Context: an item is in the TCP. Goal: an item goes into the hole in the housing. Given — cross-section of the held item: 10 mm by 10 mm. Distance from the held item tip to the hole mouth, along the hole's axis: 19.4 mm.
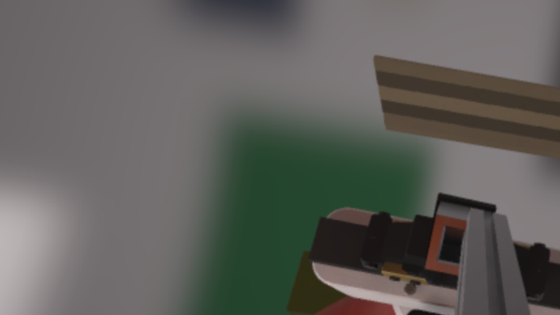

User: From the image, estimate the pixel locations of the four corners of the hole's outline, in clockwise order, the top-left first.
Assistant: [445, 227], [479, 234], [472, 267], [438, 260]
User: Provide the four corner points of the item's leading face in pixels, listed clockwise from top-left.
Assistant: [470, 207], [506, 215], [498, 250], [462, 242]
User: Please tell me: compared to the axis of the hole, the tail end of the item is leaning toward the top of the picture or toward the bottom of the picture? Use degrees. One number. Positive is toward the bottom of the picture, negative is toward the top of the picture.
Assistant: 0
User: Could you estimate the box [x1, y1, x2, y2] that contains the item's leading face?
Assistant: [462, 207, 506, 250]
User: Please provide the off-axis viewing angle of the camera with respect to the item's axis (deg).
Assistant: 14 degrees
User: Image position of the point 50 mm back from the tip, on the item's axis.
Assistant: [487, 296]
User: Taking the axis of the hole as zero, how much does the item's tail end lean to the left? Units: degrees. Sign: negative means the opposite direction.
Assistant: 0
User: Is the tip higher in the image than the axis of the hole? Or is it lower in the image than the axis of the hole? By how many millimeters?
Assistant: higher, 10.6 mm
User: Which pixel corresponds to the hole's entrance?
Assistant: [459, 247]
